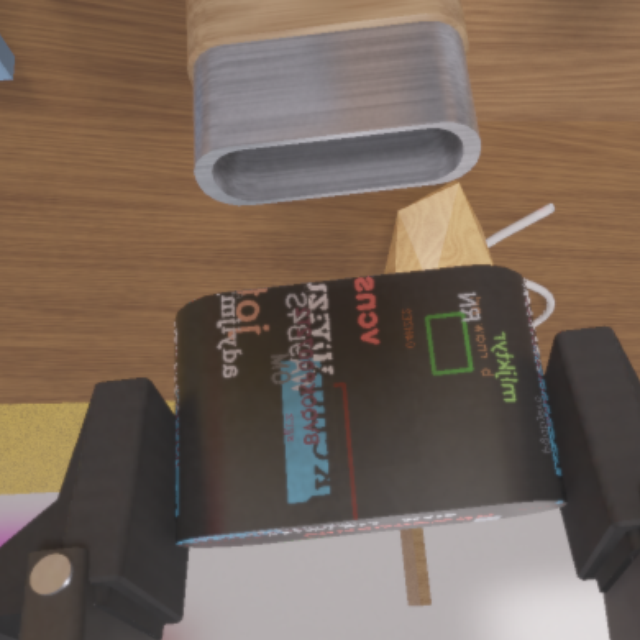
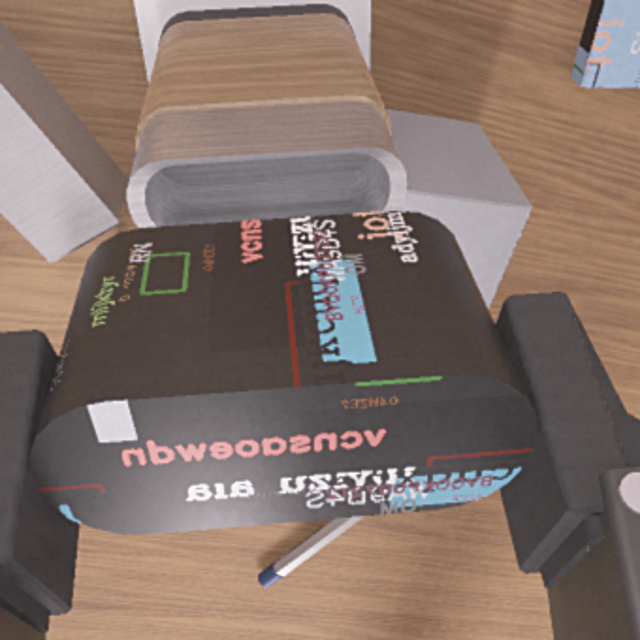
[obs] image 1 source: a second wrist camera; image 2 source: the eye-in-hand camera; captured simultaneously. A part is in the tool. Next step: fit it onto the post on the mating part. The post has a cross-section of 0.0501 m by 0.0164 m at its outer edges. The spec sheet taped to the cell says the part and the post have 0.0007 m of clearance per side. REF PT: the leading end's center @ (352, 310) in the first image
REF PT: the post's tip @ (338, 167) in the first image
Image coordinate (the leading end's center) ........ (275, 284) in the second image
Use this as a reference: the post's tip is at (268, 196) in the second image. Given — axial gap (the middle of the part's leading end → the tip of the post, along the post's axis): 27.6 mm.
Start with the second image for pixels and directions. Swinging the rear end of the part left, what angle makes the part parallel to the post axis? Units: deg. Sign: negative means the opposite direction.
0.0
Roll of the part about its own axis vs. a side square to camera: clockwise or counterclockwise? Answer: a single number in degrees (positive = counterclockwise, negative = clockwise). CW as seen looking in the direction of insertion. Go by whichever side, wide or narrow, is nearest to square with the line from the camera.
0.0
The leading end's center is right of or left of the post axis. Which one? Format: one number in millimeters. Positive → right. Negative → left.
0.0
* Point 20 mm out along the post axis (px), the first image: (348, 268)
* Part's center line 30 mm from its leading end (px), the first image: (369, 493)
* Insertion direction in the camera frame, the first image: [-0.10, -0.95, 0.29]
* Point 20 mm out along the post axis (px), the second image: (273, 257)
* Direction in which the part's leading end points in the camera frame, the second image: [-0.08, -0.65, 0.76]
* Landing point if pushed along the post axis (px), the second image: (268, 196)
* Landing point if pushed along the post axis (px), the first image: (338, 167)
